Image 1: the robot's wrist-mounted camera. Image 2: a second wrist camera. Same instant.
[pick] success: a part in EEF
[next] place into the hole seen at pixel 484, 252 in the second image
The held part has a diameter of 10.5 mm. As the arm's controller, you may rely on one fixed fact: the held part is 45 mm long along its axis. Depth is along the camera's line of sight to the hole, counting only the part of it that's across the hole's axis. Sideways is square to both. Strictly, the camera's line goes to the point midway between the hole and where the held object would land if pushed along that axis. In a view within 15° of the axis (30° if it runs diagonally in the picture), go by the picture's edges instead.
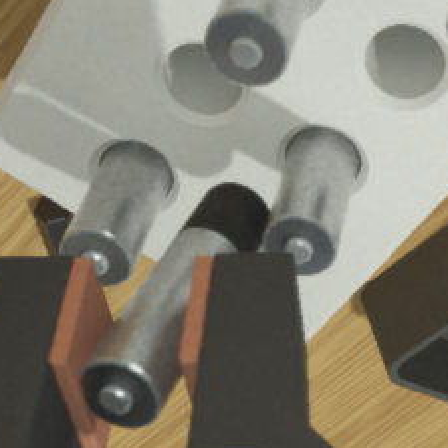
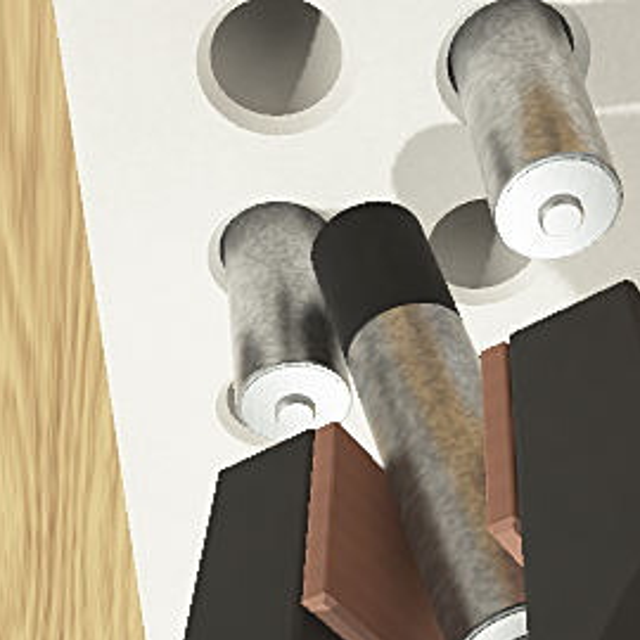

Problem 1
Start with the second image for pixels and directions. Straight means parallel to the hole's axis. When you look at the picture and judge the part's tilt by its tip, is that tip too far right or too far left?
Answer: The tip is too far left.
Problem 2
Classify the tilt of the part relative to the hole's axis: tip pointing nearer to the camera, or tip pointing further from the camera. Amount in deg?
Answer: nearer, 3 degrees
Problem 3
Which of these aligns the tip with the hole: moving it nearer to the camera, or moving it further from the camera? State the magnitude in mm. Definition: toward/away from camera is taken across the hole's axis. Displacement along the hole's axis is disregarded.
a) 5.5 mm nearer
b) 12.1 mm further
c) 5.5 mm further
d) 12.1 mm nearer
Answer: b
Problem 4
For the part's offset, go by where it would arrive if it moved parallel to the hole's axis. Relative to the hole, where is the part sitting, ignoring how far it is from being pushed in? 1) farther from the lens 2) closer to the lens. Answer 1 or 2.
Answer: 2
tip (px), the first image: (237, 213)
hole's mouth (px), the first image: (200, 83)
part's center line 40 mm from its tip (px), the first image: (131, 376)
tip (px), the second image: (366, 245)
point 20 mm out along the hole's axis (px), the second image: (520, 392)
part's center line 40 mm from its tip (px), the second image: (506, 601)
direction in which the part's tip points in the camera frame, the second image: [-0.28, -0.78, 0.56]
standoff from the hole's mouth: 9.7 mm
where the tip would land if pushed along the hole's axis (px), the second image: (355, 180)
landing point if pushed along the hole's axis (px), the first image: (250, 176)
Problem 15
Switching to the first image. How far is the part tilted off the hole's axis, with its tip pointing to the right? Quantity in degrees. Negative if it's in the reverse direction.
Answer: 8
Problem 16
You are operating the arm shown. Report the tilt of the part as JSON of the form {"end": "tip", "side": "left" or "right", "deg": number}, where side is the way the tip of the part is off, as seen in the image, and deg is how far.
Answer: {"end": "tip", "side": "right", "deg": 8}
